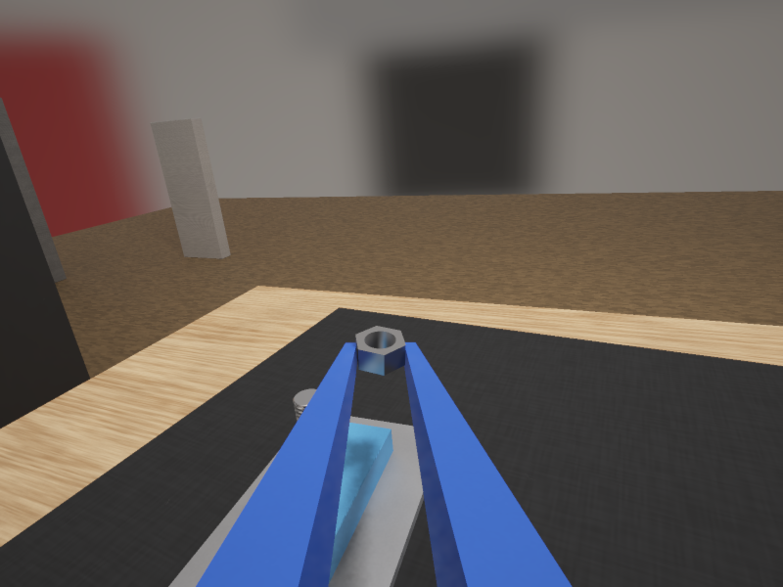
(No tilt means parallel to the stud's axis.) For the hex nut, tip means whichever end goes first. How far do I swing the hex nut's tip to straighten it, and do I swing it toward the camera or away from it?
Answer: 7°, toward the camera
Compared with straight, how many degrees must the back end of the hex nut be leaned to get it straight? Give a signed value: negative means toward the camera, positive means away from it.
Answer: +7°
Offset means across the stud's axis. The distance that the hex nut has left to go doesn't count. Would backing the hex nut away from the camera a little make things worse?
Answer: Yes
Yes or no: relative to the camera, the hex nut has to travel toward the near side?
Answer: Yes
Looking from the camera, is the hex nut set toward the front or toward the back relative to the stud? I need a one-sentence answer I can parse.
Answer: It is set toward the back.
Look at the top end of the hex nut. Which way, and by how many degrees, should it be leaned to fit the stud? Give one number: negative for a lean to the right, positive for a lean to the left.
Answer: +4°
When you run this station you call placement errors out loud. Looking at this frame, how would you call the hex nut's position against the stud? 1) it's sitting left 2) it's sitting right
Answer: 2
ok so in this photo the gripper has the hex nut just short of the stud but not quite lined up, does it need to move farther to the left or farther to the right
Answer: farther to the left
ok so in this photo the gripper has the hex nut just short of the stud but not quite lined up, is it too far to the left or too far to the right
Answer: too far to the right
